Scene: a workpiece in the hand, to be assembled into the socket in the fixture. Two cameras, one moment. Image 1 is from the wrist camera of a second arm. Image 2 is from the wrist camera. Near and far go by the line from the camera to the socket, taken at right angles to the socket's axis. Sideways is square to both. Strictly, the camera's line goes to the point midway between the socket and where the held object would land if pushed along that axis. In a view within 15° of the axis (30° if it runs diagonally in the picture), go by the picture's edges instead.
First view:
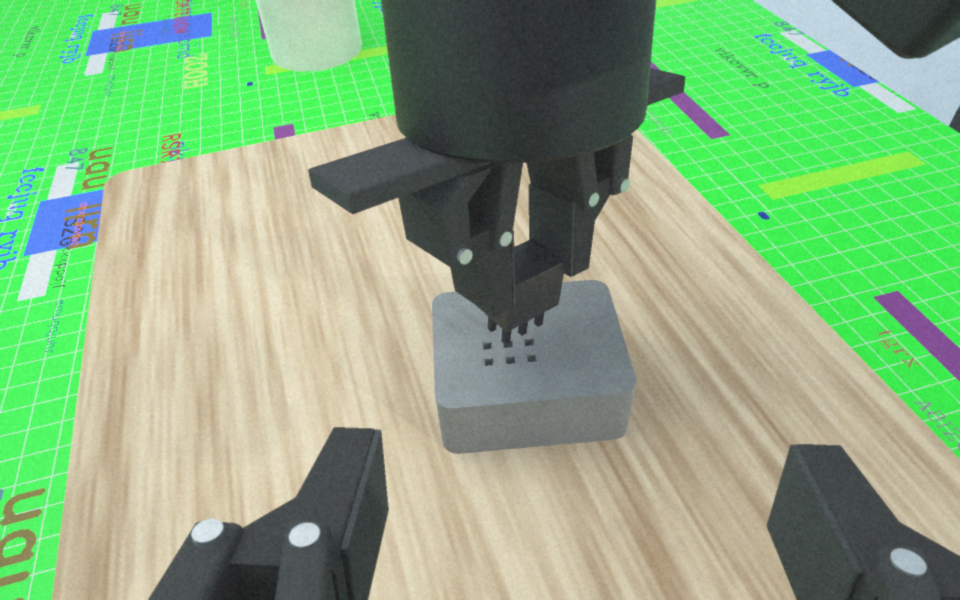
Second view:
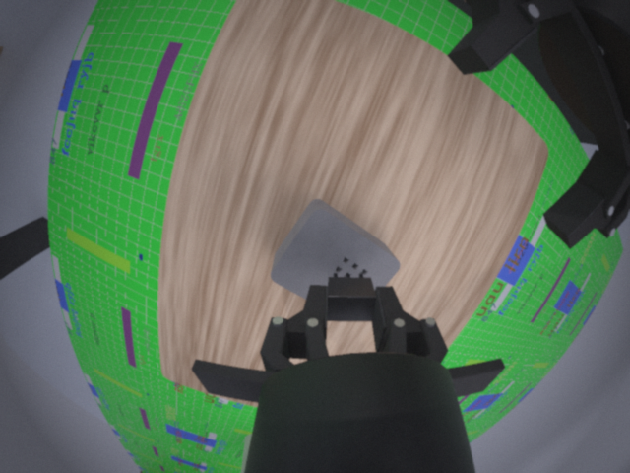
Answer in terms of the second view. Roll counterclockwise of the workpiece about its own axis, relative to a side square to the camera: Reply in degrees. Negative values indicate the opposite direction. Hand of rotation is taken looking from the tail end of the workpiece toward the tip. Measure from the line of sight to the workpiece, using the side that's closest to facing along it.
-10
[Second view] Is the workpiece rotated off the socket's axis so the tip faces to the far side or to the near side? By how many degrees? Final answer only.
3 degrees to the far side
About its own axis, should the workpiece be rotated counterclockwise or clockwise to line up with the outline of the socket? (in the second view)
Clockwise
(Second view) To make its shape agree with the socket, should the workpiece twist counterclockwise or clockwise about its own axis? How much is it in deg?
34 degrees clockwise
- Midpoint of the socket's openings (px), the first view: (509, 351)
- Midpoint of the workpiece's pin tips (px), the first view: (515, 326)
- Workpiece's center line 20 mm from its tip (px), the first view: (519, 285)
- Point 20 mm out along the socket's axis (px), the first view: (508, 315)
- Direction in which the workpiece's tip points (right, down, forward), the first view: [-0.05, 0.75, 0.66]
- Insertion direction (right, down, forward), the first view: [0.05, 0.71, 0.71]
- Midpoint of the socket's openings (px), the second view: (351, 271)
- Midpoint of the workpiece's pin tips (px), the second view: (347, 280)
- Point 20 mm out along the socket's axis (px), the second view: (357, 287)
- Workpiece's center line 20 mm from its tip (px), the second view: (349, 298)
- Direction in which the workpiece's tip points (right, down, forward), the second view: [0.06, -0.34, 0.94]
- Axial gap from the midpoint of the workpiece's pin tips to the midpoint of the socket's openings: 10 mm
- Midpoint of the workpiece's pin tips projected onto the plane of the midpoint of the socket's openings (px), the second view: (345, 273)
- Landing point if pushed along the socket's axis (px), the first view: (515, 343)
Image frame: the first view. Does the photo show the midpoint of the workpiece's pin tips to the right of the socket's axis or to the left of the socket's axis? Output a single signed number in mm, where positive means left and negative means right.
-2
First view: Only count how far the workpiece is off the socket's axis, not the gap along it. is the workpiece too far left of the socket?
no
